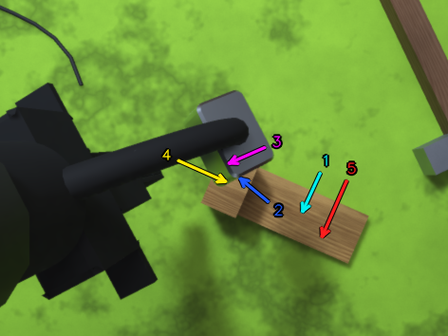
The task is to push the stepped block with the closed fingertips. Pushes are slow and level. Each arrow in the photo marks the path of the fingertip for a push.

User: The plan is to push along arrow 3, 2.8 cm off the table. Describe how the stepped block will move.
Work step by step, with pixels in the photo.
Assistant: The push goes from [264, 147] to [229, 163].
In the photo, it goes mostly left.
The center of mass is at [262, 197].
The push's line passes above the center of mass.
Pushing left, above the center of mass, turns it counterclockwise.
Answer: It slides, and turns counterclockwise by about 15° (seen from above).
